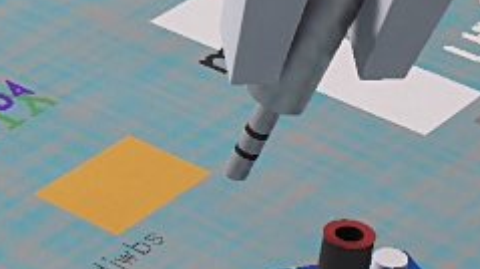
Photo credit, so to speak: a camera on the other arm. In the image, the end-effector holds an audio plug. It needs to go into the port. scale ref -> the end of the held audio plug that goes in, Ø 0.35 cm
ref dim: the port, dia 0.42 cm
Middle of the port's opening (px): (349, 234)
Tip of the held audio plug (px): (233, 175)
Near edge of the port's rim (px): (348, 242)
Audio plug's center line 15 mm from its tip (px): (279, 90)
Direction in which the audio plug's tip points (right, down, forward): [-0.30, 0.71, 0.63]
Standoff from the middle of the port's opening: 7.0 mm
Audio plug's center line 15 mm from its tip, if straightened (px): (246, 82)
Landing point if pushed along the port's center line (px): (227, 217)

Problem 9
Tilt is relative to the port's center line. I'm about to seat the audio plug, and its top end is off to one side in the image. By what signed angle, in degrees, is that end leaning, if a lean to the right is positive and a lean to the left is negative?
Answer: 17°

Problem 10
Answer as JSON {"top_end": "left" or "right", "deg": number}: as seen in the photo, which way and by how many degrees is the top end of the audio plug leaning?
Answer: {"top_end": "right", "deg": 17}
